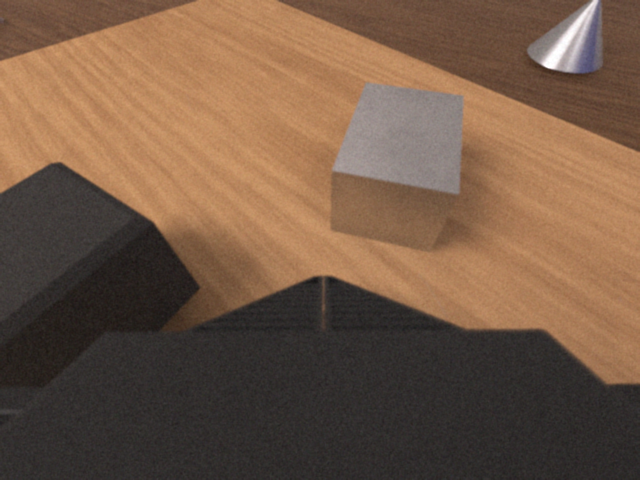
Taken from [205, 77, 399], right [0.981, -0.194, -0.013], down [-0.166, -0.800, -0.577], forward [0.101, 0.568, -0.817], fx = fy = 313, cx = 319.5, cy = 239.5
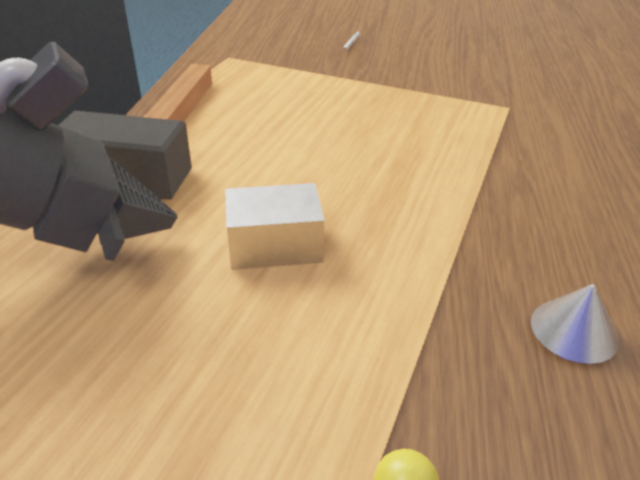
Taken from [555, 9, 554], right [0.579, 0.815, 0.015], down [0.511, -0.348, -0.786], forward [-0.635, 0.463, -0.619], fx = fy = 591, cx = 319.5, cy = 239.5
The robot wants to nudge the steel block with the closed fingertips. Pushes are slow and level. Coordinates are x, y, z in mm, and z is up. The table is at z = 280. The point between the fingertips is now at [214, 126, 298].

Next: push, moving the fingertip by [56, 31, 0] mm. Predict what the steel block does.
It slides, and turns counterclockwise by about 25° (seen from above).

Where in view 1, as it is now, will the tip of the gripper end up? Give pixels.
[436, 201]
